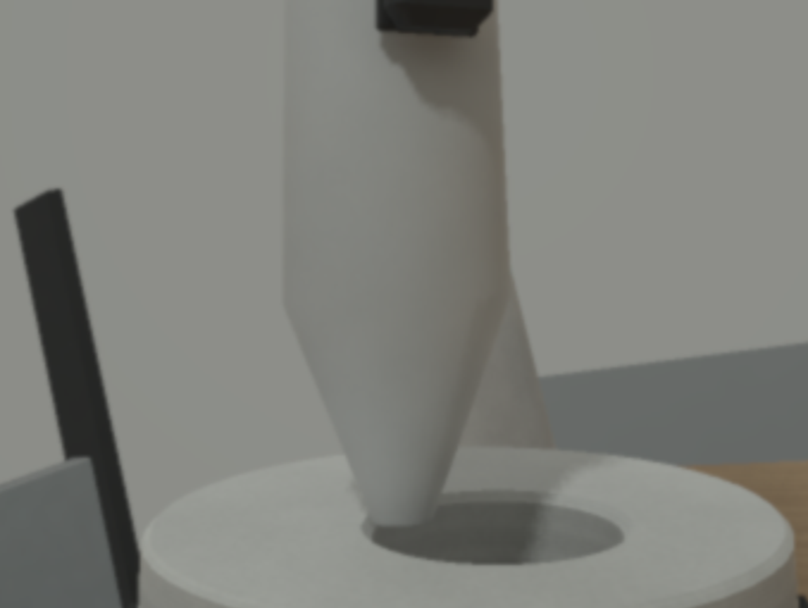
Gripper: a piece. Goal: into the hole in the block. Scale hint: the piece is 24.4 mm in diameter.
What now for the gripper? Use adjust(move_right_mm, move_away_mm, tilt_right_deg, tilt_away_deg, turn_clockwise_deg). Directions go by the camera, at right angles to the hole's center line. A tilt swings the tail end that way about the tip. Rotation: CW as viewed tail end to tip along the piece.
adjust(9.7, 0.7, 2, -5, 0)
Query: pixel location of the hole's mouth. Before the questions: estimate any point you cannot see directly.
(497, 522)
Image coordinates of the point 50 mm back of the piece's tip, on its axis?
(392, 47)
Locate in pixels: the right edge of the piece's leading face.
(432, 519)
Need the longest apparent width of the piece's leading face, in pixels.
60 px
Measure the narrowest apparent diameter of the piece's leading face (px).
10 px
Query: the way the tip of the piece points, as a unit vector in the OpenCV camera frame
[0.04, 0.97, -0.24]
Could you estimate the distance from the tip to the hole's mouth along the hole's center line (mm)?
0.5 mm
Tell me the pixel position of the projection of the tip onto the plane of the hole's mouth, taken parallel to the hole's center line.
(402, 525)
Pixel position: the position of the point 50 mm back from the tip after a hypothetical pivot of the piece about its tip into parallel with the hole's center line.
(402, 38)
